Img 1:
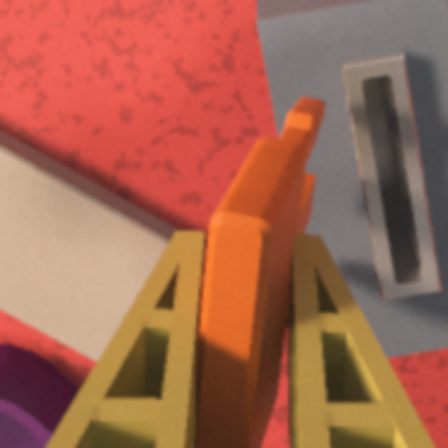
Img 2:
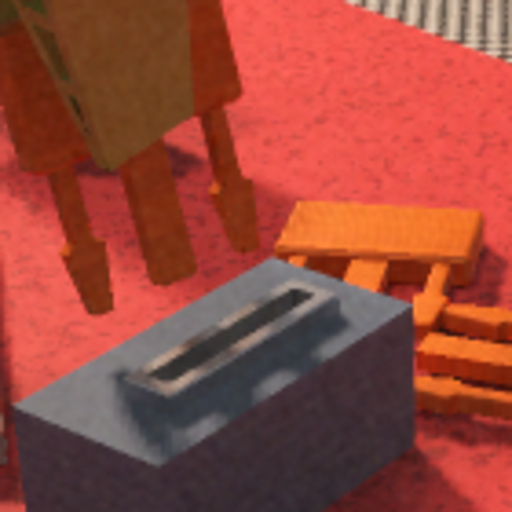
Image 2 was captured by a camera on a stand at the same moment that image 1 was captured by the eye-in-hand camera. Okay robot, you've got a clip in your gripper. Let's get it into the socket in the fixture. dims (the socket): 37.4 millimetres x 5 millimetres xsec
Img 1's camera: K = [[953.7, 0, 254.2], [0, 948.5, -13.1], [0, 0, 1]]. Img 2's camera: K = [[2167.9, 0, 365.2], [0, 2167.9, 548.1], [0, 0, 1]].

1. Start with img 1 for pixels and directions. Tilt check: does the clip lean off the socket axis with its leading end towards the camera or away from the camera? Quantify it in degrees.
0°
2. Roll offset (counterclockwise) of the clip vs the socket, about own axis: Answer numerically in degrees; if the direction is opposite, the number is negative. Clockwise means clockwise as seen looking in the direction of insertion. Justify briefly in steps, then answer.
Across its leading end, its midline runs from (289, 188) to (314, 193)
Matched to the socket, that would run from (289, 192) to (314, 190)
So it's rolled about 16° clockwise
=> -16
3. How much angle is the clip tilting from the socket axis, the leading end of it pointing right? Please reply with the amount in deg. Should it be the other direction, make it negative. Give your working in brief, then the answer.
Leading end at (301, 191)
30 mm back along its center line: (260, 289)
If it were straight, that would be at (312, 280)
The difference has a component of 52.6 px left
At about 7.52 px/mm, that's 52.6 / 7.52 = 7.0 mm
Its tail end leans asin(7.0 / 30) = 13° that way, so its leading end points right
=> 13
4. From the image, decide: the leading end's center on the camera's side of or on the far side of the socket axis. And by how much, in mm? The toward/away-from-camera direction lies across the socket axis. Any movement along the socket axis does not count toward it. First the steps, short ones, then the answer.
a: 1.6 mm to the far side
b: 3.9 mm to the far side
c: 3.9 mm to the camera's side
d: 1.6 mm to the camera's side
Img 1: leading end at (301, 191), socket at (393, 182)
Img 2: leading end at (175, 279), socket at (233, 333)
Let g be the gap along the axis, d the offset away from img 1's camera, and s the offset to the right in img 1
s ≈ -15.0 mm
In img 1 it looks -3.3 mm out along the axis: 0.4 g + 0.91 d + 0.1 s = -3.3
In img 2 it looks 9.7 mm out along the axis: 0.88 g - 0.37 d - 0.3 s = 9.7
Solving: g = 4.3 mm, d = -3.9 mm
=> c
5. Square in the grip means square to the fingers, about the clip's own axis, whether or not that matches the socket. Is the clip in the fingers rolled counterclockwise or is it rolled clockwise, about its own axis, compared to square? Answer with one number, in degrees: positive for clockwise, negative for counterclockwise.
4
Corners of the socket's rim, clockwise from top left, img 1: (360, 79), (390, 74), (424, 280), (395, 285)
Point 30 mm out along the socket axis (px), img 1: (423, 266)
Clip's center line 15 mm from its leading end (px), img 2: (151, 195)
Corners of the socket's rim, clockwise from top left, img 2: (145, 375), (293, 287), (316, 295), (168, 384)
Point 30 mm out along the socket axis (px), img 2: (222, 164)
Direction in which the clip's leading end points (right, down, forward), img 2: [0.22, 0.88, 0.43]
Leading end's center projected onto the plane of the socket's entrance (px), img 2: (176, 302)
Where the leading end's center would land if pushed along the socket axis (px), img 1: (300, 181)
